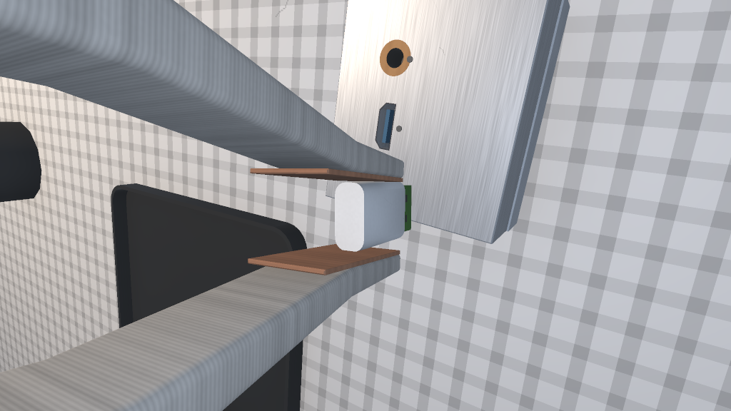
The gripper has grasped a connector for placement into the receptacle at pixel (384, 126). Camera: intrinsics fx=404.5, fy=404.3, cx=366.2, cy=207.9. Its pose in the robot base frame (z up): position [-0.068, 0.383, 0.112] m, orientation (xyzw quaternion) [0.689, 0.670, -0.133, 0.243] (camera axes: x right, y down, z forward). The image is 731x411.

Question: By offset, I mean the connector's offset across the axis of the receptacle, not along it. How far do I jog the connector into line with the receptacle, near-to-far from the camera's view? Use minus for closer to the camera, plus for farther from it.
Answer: +7.5 mm

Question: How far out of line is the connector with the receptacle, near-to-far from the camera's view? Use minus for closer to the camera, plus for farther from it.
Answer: -7.5 mm

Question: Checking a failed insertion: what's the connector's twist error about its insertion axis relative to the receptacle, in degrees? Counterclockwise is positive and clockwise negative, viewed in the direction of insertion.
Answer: 11°

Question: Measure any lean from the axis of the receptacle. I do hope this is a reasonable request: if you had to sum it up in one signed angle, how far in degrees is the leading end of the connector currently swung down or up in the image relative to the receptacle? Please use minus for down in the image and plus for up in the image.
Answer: -5°

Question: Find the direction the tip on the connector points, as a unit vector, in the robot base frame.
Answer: [0.08, -0.02, -1.00]

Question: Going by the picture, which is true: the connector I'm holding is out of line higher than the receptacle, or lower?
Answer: lower

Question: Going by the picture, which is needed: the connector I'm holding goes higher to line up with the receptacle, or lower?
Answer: higher

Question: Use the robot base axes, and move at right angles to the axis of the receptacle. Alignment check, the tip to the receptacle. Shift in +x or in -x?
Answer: -x

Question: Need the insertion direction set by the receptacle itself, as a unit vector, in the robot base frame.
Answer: [0.00, 0.00, -1.00]

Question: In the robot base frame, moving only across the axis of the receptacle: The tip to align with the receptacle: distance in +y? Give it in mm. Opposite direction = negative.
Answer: -9.9

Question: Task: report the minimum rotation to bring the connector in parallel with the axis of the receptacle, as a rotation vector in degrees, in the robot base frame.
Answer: [1, 5, 0]
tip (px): (405, 207)
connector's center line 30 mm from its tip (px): (355, 215)
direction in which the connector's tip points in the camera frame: [0.50, -0.08, 0.86]
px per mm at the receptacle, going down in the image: 3.0
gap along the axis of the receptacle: 8.5 mm
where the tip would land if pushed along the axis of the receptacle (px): (415, 203)
